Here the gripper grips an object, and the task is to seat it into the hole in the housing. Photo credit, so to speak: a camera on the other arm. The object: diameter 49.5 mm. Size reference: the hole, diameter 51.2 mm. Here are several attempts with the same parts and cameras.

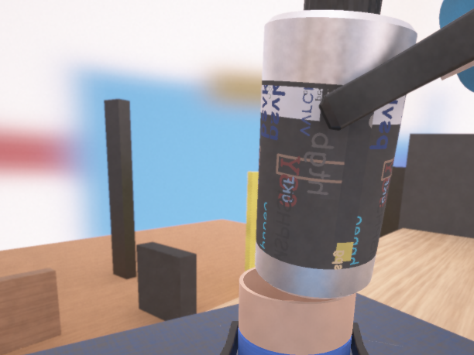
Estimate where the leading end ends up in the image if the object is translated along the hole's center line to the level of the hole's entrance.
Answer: [311, 290]

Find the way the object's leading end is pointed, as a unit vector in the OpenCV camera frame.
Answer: [-0.07, 0.92, 0.39]

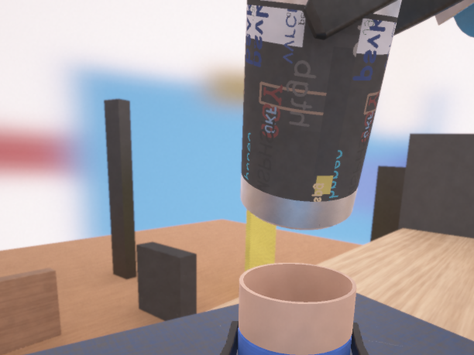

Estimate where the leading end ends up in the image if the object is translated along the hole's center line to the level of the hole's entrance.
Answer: [292, 280]

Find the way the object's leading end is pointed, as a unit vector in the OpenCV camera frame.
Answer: [-0.10, 0.84, 0.54]

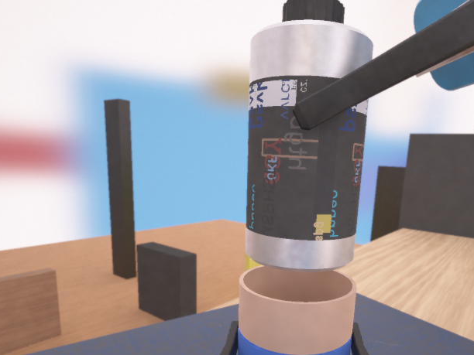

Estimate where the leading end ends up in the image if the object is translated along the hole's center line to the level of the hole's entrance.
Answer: [297, 280]

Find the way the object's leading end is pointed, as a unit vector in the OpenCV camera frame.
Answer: [-0.05, 0.97, 0.22]

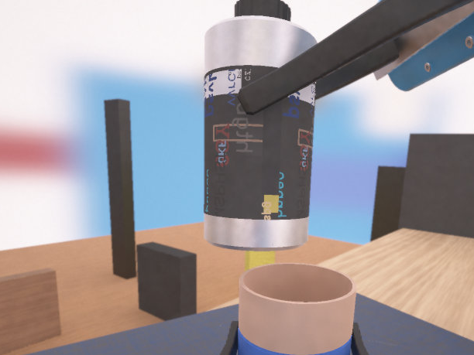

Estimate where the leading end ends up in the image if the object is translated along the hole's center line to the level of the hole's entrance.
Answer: [255, 272]

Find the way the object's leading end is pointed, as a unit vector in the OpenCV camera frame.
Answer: [-0.04, 0.99, 0.16]

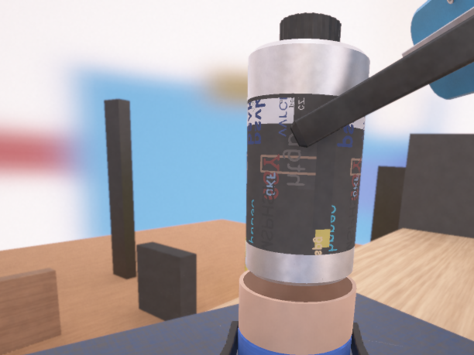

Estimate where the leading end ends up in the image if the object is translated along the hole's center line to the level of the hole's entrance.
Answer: [298, 280]

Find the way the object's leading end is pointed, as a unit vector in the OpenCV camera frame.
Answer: [-0.04, 0.97, 0.22]
